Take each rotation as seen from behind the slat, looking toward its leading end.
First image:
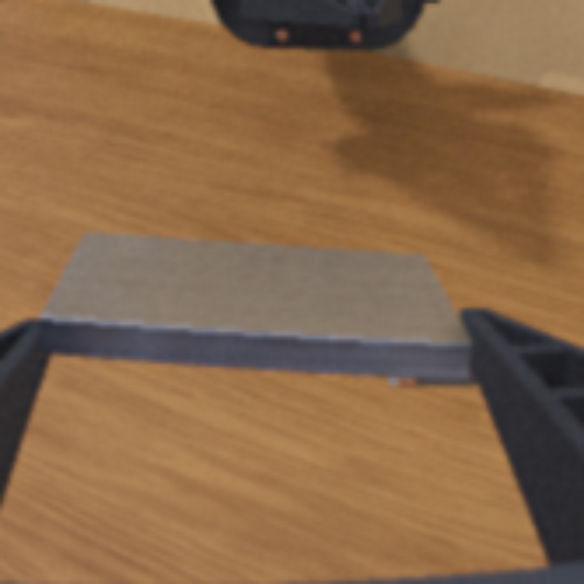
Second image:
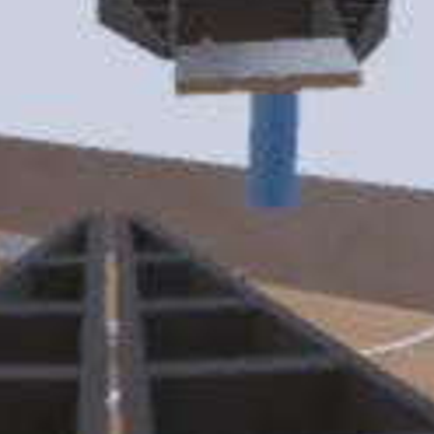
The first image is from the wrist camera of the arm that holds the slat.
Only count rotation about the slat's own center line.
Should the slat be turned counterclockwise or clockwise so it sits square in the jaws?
counterclockwise
